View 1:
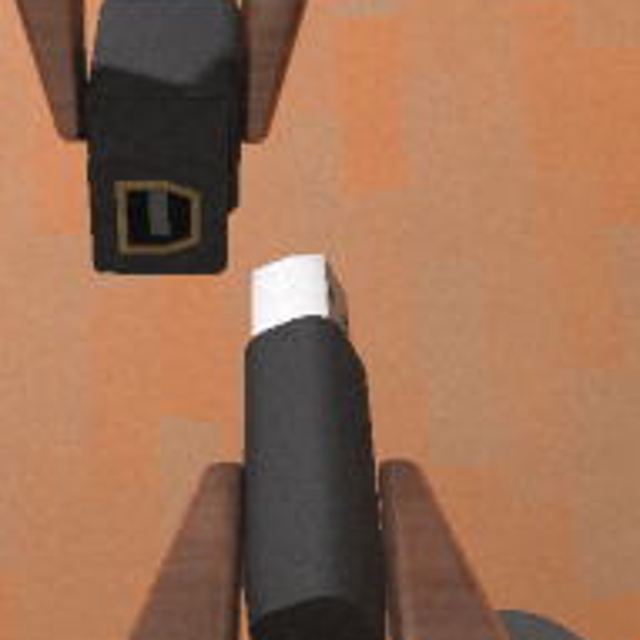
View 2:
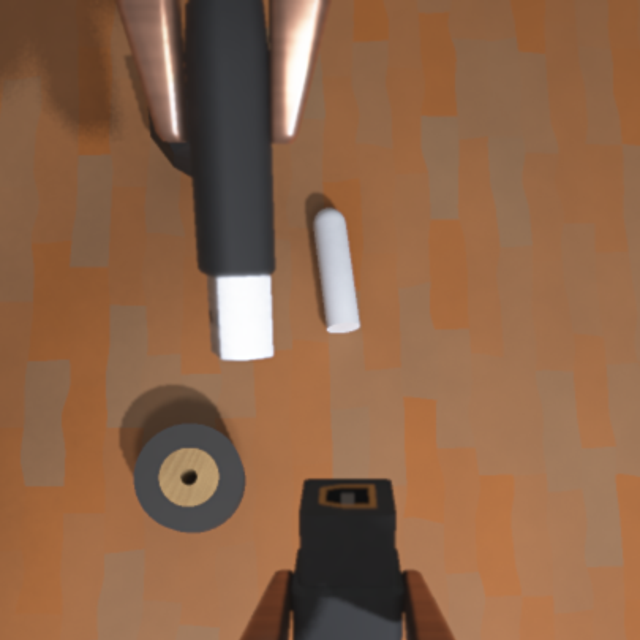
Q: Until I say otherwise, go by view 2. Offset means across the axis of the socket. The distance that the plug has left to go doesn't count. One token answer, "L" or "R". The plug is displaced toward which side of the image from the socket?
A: L

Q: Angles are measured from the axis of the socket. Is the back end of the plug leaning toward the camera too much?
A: Yes

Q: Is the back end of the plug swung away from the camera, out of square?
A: No

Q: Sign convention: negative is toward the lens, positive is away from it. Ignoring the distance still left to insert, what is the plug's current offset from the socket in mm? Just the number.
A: -9.8

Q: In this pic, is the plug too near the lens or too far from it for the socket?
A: Too near
